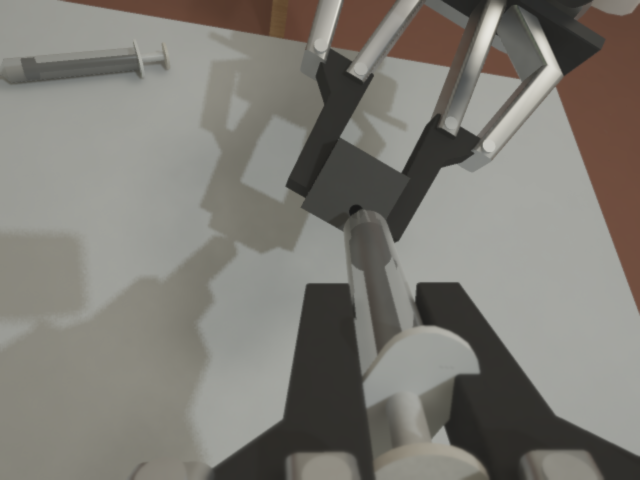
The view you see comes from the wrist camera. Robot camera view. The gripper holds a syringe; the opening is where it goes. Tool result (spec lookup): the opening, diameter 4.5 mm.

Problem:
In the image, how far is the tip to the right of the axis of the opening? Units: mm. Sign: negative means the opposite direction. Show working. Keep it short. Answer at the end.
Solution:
Tip at (362, 214), opening at (356, 211)
Gap along the axis ≈ 7.8 mm
Pushed straight in, it lands at (359, 211)
Its miss has a component of 3.4 px to the right
Scale that way ≈ 3.21 px/mm
Offset = 3.4 / 3.21 = 1.1 mm
So: 1.1

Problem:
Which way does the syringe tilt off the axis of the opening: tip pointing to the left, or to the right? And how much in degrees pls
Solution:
Right, 1°

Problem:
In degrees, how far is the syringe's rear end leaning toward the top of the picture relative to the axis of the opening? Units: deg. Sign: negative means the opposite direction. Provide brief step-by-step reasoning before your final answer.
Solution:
Tip at (362, 214)
50 mm back along its center line: (379, 295)
If it were straight, that would be at (387, 238)
The difference has a component of 59.0 px toward the bottom of the picture
At about 5.12 px/mm, that's 59.0 / 5.12 = 11.5 mm
Its rear end leans asin(11.5 / 50) = 13° that way, so its tip points toward the top of the picture
So: -13

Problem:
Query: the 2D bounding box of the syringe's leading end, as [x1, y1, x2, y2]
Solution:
[356, 209, 367, 218]

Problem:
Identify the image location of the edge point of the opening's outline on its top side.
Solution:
(356, 204)

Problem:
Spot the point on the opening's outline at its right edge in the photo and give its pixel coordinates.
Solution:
(363, 211)

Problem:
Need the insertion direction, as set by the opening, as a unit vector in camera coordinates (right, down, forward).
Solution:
[0.00, -0.15, 0.99]

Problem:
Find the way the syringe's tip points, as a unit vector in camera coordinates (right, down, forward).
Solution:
[0.02, -0.37, 0.93]

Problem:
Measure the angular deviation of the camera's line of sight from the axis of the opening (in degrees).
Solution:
7°

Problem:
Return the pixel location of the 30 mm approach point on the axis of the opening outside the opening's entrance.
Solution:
(366, 222)
